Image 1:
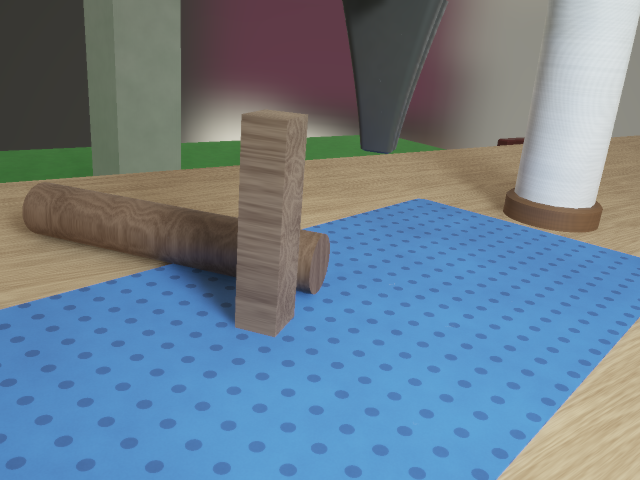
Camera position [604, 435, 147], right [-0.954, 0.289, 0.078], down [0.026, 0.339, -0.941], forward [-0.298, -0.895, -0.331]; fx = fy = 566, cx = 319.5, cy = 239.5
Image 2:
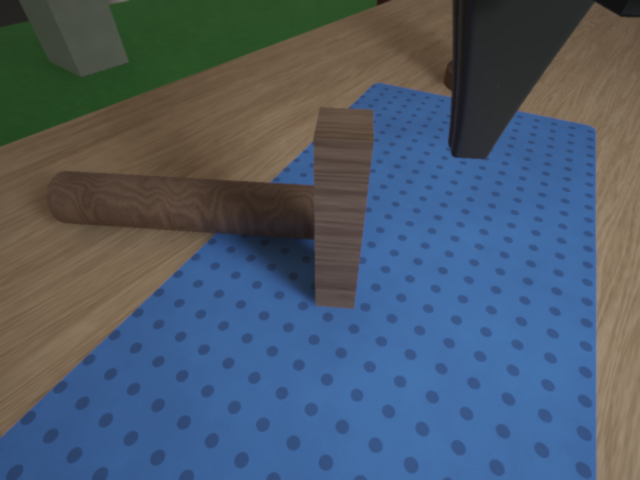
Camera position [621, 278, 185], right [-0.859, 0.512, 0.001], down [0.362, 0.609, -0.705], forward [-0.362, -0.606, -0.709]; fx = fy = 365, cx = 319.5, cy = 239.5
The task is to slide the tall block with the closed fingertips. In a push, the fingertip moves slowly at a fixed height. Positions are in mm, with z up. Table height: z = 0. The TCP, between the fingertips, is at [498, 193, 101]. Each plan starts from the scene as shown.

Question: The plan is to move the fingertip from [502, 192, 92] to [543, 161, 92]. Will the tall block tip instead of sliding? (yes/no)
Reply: yes

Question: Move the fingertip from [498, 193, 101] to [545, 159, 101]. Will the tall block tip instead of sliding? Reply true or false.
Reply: true
